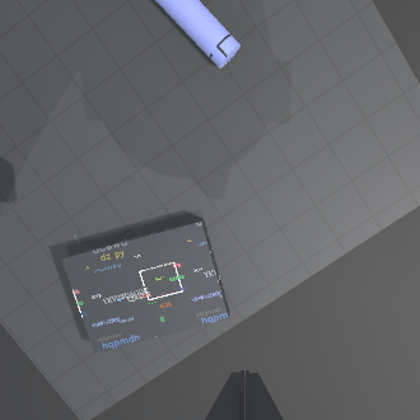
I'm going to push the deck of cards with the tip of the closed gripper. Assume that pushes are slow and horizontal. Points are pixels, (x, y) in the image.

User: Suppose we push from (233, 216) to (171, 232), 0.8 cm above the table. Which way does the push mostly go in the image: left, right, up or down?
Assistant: left

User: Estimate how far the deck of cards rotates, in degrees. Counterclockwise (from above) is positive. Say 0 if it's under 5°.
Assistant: 14
